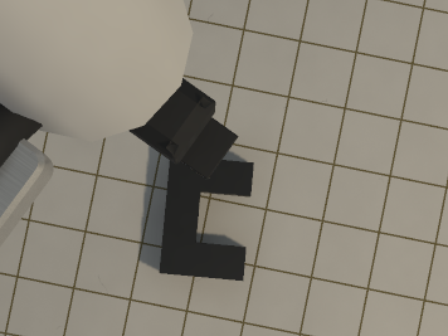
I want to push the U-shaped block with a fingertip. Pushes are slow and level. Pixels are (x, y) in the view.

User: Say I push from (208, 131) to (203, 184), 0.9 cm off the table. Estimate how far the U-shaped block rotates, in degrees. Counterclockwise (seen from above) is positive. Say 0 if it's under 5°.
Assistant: 0
